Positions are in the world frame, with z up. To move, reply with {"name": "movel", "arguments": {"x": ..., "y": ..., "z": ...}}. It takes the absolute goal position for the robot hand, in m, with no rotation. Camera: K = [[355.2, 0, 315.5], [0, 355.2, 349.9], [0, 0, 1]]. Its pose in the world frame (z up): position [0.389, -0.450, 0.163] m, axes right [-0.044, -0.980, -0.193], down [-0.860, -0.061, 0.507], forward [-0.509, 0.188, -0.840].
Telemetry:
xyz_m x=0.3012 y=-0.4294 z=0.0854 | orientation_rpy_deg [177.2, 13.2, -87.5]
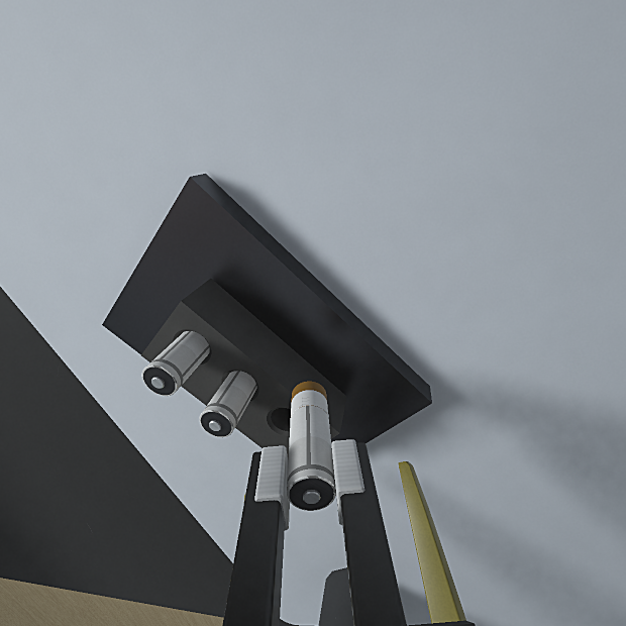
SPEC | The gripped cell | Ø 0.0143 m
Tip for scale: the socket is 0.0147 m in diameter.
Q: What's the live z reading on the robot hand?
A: 0.0854
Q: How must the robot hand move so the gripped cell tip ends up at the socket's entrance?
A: {"name": "movel", "arguments": {"x": 0.2779, "y": -0.4148, "z": 0.0777}}
